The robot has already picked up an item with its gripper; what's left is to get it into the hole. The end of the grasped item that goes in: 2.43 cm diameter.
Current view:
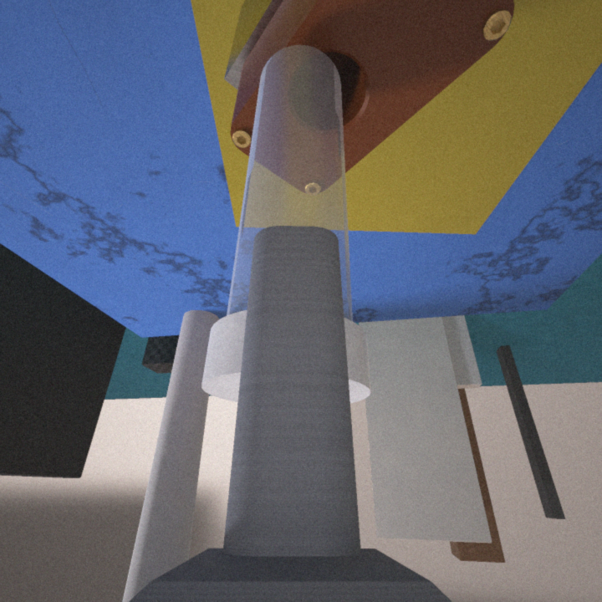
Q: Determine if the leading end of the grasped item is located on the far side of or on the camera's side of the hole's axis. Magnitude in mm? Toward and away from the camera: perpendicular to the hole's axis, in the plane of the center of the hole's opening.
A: Camera's side, 7.4 mm
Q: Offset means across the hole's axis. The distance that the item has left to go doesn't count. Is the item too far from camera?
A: No
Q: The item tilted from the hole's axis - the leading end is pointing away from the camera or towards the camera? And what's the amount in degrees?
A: Towards, 2.4 degrees
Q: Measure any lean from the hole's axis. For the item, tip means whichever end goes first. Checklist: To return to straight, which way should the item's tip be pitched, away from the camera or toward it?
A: The tip should be pitched 2.4° away from the camera.
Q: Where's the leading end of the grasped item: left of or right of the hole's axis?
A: Left
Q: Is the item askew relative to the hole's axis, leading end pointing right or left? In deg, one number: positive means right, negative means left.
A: 1.0
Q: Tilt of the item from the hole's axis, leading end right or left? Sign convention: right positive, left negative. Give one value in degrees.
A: 1.0
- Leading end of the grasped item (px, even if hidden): (300, 89)
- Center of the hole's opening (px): (328, 96)
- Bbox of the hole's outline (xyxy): [291, 53, 366, 131]
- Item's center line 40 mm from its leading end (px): (295, 185)
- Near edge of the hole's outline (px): (329, 53)
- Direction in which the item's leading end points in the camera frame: [0.03, -0.89, 0.46]
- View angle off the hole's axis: 28.8 degrees
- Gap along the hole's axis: 8.8 mm
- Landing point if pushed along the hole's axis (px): (300, 73)
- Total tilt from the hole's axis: 2.6 degrees
